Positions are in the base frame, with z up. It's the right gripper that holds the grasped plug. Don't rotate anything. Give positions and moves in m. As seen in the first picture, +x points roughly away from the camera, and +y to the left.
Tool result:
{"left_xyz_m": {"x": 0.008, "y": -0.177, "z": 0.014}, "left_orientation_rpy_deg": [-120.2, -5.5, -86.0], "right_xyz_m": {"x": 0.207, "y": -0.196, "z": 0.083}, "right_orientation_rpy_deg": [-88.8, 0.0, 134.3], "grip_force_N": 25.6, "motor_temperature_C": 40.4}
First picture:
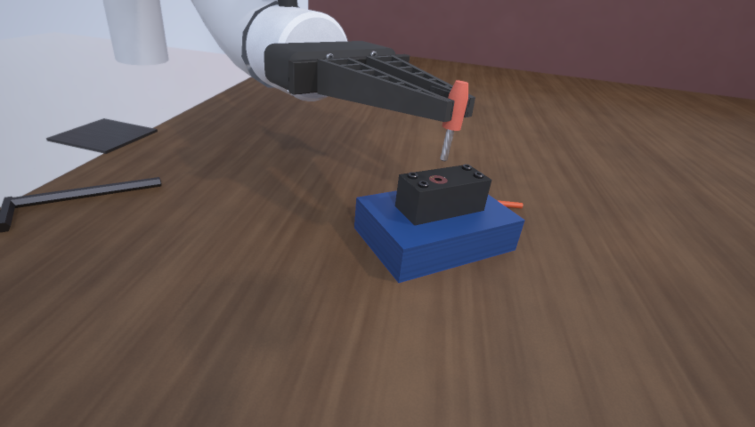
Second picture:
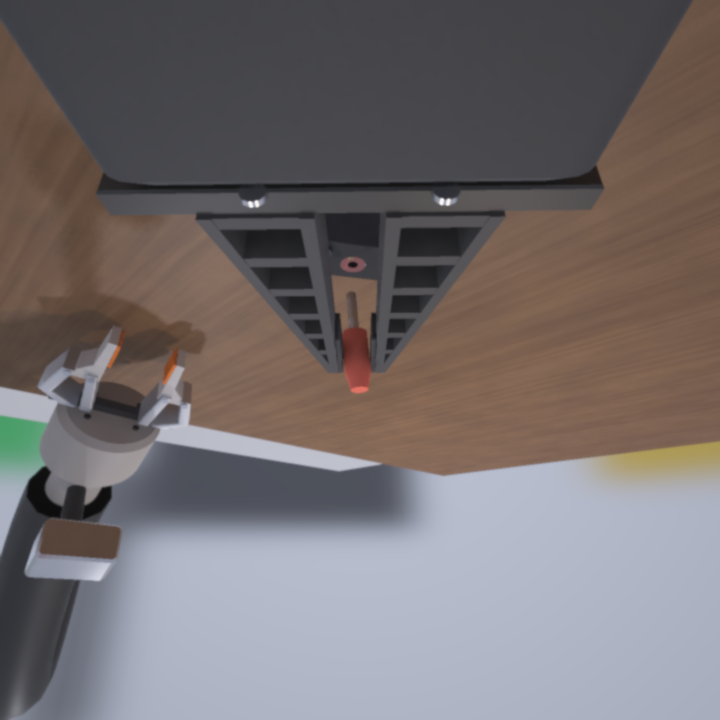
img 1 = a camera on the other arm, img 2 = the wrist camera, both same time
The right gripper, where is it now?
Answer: {"x": 0.207, "y": -0.196, "z": 0.083}
